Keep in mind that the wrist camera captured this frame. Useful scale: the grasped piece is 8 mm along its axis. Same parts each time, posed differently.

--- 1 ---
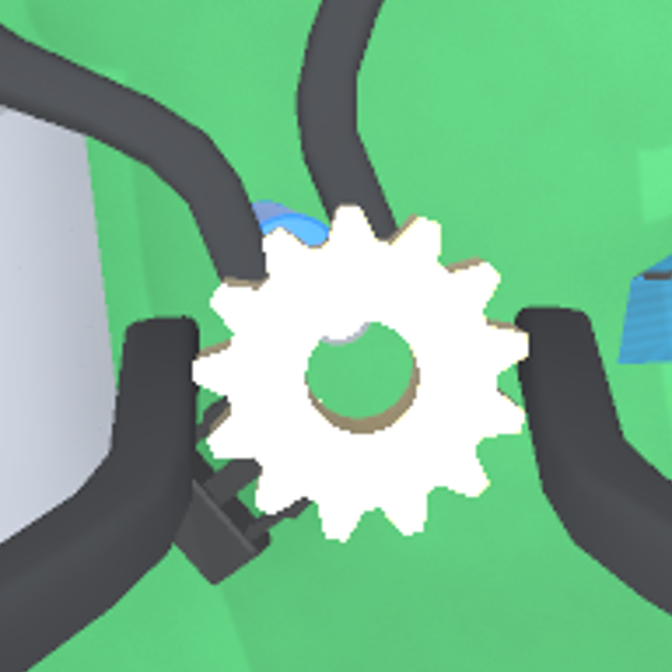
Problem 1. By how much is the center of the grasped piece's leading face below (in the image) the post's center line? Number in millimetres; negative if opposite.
3.0

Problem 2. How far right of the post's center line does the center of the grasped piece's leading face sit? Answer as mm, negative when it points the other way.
-0.1

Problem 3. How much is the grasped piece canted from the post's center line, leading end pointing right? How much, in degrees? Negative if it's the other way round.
4

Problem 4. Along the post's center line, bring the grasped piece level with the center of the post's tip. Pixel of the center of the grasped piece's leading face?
(337, 341)

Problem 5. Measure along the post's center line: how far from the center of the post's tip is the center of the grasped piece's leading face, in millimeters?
Can't tell exactly when looking along the axis: about 10 to 26 mm. A side view would settle it.

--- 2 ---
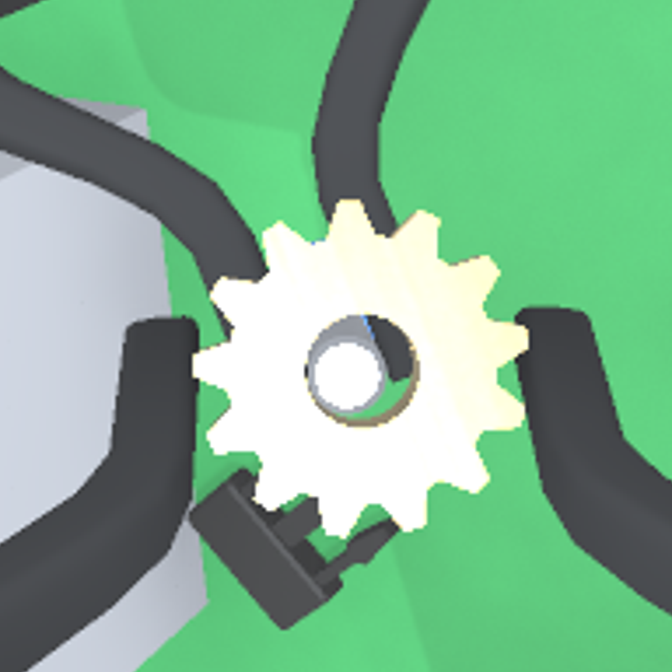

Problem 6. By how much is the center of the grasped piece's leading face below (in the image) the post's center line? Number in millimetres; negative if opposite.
-1.4

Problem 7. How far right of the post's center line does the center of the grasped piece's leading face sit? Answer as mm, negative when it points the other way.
0.8

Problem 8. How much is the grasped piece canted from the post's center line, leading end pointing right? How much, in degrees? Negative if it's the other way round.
0

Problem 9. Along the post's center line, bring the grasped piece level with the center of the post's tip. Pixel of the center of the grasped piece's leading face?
(356, 360)

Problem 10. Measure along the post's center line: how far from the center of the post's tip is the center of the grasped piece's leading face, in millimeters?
Can't tell exactly when looking along the axis: about 0 to 11 mm. A side view would settle it.

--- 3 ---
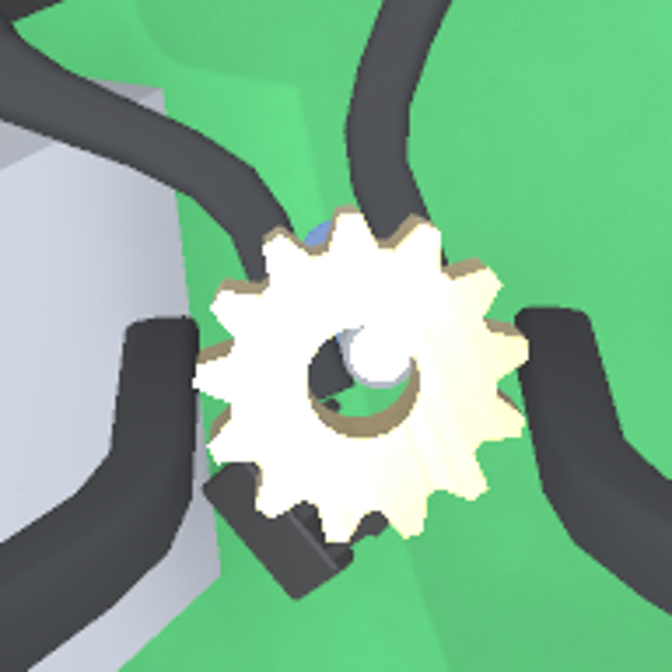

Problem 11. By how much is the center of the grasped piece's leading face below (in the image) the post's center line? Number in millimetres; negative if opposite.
-0.3

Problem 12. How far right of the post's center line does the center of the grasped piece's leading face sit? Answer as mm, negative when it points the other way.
-2.5

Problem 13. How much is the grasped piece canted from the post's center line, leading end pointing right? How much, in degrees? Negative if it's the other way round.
-1

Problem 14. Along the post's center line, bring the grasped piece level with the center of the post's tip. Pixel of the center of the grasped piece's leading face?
(352, 348)

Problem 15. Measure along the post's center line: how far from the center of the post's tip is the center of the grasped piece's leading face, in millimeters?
Can't tell exactly when looking along the axis: about 4 to 19 mm. A side view would settle it.

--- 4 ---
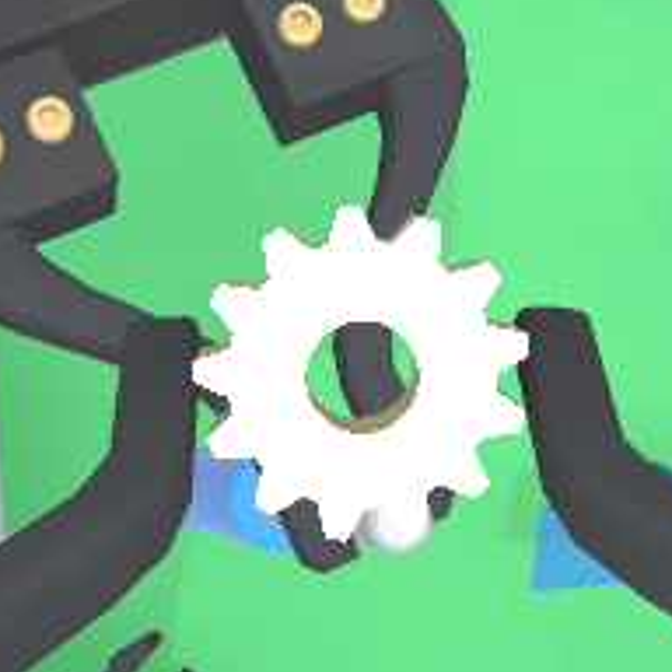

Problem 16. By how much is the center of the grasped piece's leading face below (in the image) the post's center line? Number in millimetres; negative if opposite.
-14.6

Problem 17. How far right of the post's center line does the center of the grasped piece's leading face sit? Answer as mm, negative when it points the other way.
-12.5

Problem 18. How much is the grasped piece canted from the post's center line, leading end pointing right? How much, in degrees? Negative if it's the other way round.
12

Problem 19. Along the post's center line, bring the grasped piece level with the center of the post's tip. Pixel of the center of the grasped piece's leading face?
(284, 379)

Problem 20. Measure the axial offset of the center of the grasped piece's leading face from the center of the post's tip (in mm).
29.0 mm

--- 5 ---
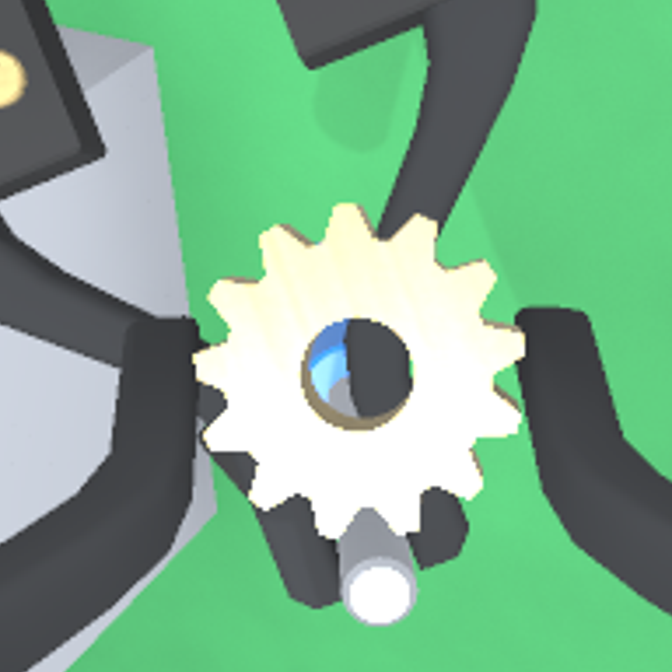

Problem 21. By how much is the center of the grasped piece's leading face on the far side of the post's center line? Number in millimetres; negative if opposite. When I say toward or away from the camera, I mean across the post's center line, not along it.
-22.3

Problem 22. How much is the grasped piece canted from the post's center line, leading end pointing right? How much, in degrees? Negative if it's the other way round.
5

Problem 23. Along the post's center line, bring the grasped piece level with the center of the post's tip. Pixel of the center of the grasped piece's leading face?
(362, 355)

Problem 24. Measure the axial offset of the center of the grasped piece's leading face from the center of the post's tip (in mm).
2.8 mm

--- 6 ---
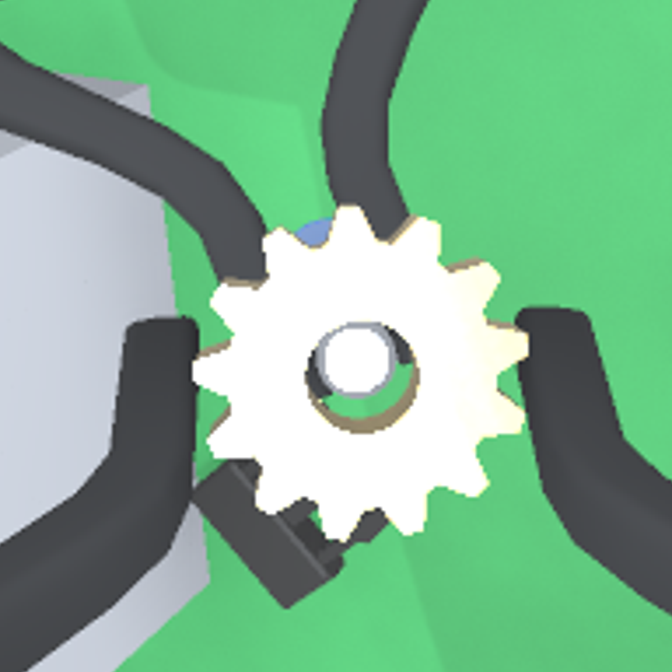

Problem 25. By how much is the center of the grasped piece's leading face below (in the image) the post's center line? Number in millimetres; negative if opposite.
0.0

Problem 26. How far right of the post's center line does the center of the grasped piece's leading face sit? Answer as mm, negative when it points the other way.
0.0

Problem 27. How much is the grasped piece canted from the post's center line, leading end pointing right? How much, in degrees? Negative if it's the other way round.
0

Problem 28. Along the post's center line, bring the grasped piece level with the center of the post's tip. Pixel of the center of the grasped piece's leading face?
(357, 360)

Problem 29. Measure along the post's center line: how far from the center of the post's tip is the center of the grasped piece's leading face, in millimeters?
Can't tell exactly when looking along the axis: about 0 to 10 mm. A side view would settle it.

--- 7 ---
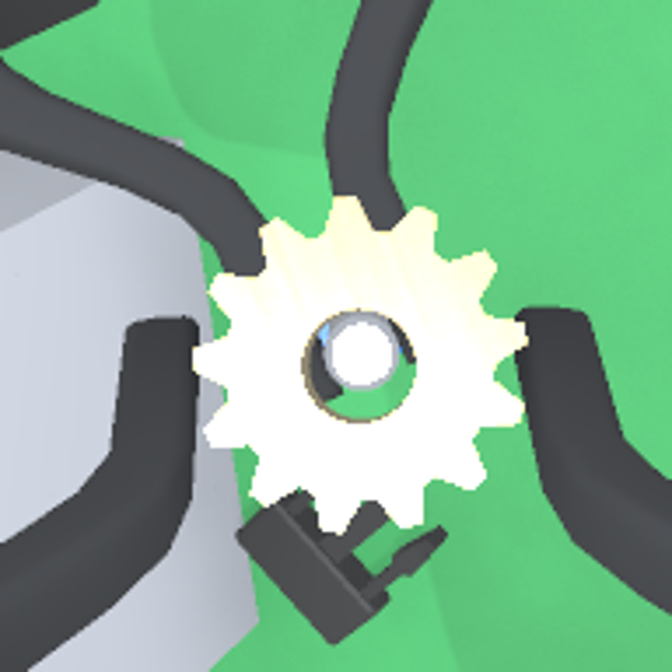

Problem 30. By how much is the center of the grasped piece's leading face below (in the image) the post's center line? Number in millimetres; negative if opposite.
0.0

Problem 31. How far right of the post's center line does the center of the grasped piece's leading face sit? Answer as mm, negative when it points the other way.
0.0

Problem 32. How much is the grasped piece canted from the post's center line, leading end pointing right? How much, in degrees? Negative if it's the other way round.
3

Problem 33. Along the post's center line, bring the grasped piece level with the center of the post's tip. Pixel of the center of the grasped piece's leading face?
(361, 354)

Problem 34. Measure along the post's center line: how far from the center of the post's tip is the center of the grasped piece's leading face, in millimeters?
Can't tell exactly when looking along the axis: about 4 to 19 mm. A side view would settle it.

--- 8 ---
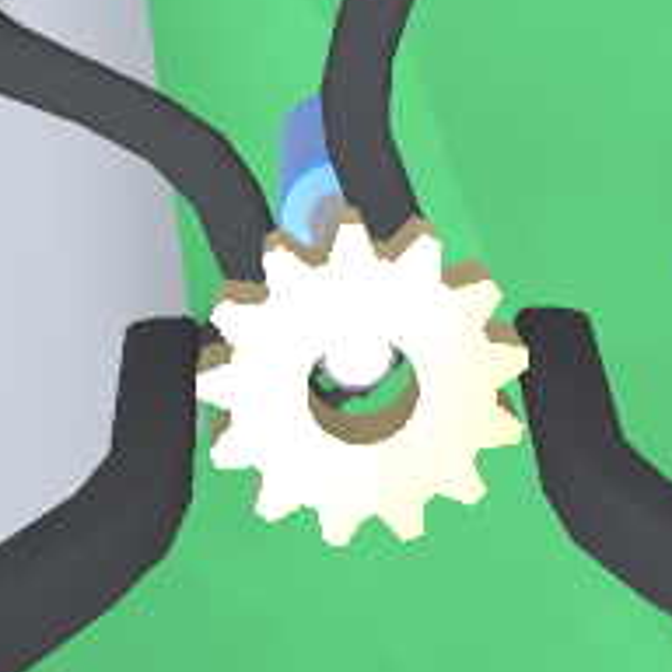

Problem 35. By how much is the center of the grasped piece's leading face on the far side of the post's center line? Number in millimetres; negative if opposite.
0.8

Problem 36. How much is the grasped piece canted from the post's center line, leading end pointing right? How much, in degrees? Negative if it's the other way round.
0

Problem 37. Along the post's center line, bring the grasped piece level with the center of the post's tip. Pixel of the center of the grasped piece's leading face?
(358, 362)

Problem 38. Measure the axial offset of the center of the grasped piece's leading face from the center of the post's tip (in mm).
0.2 mm
